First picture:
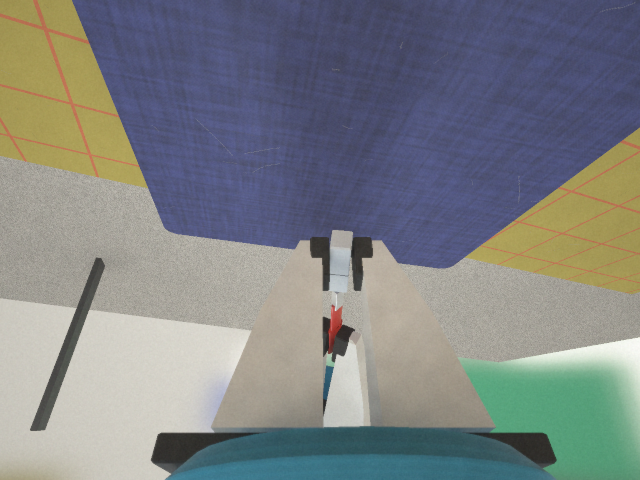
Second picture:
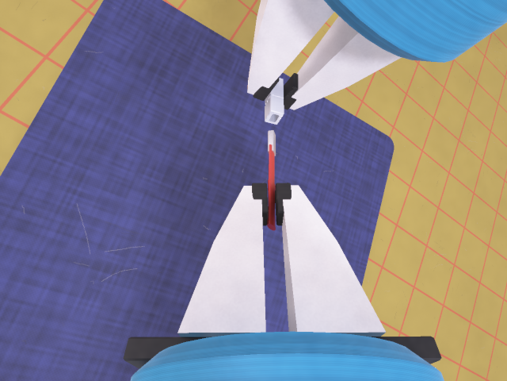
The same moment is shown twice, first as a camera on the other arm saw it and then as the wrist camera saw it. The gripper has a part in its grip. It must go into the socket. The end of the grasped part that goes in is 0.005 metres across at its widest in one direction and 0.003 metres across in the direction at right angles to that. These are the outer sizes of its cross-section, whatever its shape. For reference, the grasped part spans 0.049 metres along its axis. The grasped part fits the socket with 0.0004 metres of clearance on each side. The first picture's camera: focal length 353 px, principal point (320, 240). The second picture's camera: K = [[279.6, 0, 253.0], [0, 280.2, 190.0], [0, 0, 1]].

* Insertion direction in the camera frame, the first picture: [0.01, -0.70, -0.71]
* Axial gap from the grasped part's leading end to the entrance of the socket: 7 mm
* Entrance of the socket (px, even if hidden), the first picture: (338, 282)
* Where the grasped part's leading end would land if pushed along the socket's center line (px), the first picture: (339, 277)
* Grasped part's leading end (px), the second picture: (271, 133)
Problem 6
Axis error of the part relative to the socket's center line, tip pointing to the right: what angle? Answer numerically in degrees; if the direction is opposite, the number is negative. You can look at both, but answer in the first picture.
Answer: 0
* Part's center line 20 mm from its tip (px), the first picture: (336, 315)
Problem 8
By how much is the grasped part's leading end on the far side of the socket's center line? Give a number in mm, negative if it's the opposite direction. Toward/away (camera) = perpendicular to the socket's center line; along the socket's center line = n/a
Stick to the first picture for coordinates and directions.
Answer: 3
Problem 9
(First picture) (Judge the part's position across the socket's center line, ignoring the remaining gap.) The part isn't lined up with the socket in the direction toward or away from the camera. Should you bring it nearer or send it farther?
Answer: Nearer
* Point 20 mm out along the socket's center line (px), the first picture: (336, 311)
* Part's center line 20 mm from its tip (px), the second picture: (271, 168)
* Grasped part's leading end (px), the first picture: (338, 288)
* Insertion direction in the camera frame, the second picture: [0.03, -0.90, 0.43]
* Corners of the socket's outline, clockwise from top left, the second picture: (272, 113), (279, 115), (275, 122), (268, 120)
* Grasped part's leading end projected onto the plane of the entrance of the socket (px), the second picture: (271, 121)
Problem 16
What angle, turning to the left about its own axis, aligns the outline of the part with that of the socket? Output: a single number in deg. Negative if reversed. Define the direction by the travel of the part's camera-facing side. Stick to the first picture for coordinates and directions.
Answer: -36
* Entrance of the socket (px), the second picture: (274, 118)
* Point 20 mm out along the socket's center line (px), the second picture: (273, 151)
